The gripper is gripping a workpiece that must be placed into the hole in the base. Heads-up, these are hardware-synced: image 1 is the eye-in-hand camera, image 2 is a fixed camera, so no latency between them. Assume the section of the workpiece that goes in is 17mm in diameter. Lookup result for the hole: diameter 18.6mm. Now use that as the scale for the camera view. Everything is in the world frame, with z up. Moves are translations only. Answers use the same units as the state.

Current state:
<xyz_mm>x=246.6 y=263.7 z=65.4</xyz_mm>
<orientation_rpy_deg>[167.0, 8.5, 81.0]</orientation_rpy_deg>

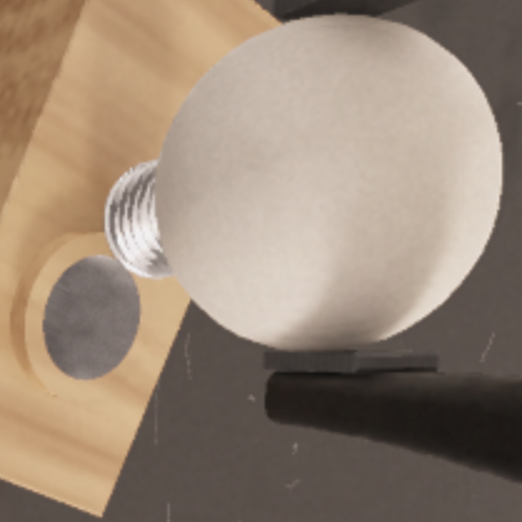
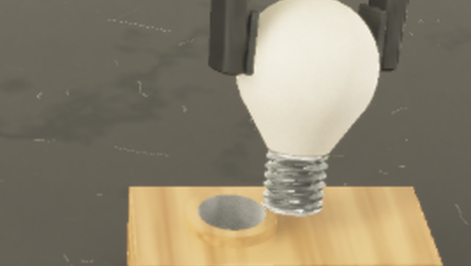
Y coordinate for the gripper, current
263.7
